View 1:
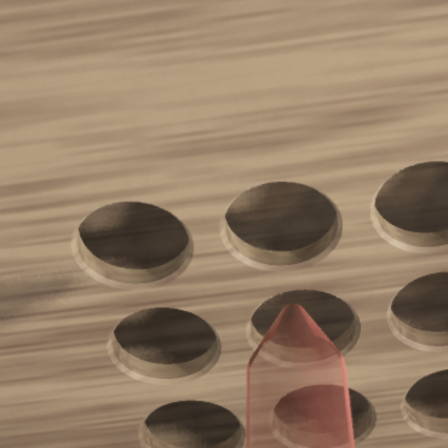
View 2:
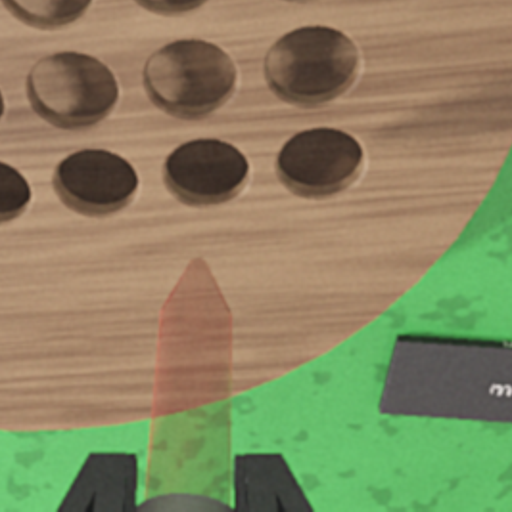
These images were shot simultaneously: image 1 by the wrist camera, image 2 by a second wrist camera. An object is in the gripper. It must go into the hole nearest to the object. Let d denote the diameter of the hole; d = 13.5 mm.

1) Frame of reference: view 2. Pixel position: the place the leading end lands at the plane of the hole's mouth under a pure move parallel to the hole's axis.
(200, 190)
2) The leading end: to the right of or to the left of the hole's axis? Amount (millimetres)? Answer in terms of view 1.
Right, 1 mm
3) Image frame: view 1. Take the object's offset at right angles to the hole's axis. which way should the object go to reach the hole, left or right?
left
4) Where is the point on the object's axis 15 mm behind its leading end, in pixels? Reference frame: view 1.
(298, 419)
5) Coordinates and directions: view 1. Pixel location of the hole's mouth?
(281, 227)
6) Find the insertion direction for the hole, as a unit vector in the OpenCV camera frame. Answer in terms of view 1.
[-0.02, -0.55, 0.83]
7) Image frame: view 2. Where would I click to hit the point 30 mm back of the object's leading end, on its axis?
(188, 474)
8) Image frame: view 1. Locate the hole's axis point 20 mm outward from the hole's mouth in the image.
(284, 364)
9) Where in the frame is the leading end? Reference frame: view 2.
(198, 263)
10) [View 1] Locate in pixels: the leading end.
(293, 313)
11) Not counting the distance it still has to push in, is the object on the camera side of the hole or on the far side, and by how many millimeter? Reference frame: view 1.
On the camera side, 3 mm.
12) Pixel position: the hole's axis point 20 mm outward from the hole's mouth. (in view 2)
(205, 266)
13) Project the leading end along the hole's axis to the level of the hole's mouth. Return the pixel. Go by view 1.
(289, 206)
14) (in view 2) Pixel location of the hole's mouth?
(207, 174)
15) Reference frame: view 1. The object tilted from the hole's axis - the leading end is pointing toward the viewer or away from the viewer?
Away
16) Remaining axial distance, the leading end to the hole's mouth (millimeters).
16 mm
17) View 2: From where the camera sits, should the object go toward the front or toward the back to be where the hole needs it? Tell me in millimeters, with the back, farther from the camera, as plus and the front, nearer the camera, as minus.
-3 mm
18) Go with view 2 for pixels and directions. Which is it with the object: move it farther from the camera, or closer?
Move it closer to the camera, 3 mm.
